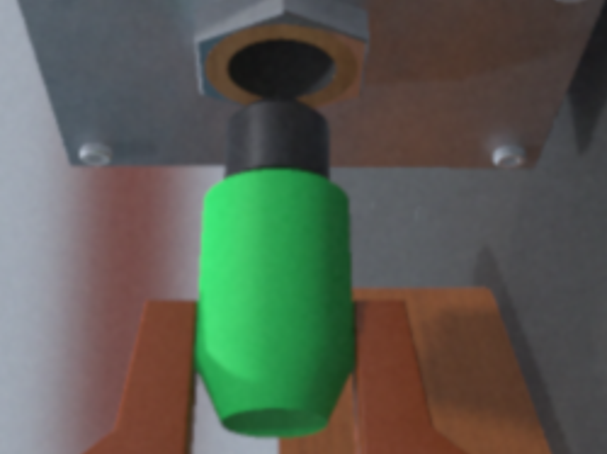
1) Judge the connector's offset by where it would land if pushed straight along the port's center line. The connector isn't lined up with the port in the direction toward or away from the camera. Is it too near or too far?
Too far
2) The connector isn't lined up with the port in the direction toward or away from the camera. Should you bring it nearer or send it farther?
Nearer
